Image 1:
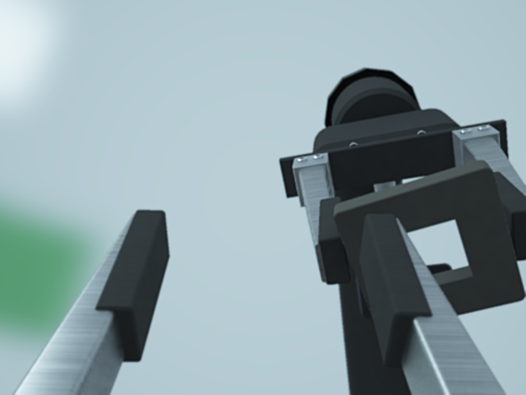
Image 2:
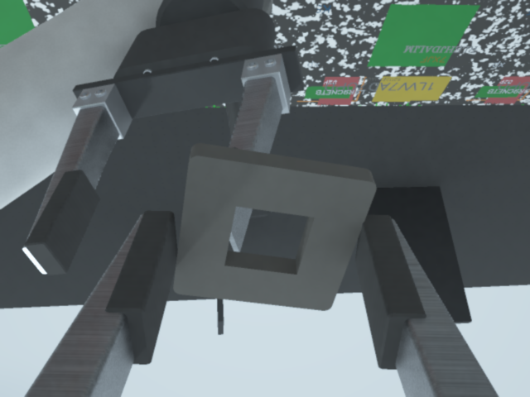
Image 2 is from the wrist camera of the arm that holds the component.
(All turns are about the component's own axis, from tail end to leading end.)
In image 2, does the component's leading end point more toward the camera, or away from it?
Away
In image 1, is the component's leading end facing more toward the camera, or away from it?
Toward
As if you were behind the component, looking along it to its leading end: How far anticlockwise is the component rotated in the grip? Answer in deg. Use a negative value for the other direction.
-10
